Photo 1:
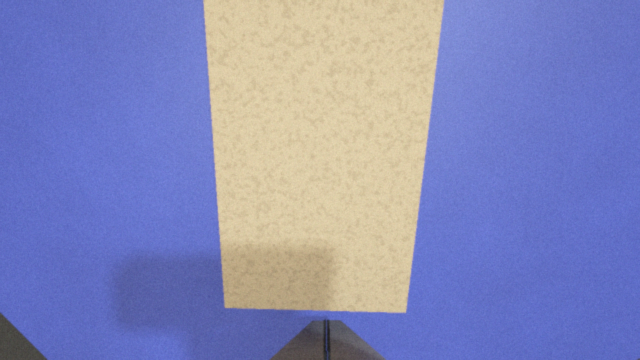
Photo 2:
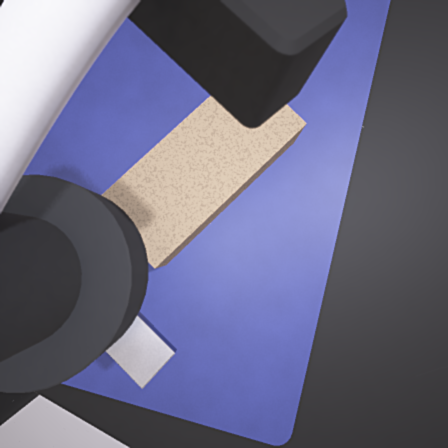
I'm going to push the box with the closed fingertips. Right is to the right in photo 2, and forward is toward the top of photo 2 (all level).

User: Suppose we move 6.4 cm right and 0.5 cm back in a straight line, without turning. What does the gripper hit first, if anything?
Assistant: The box
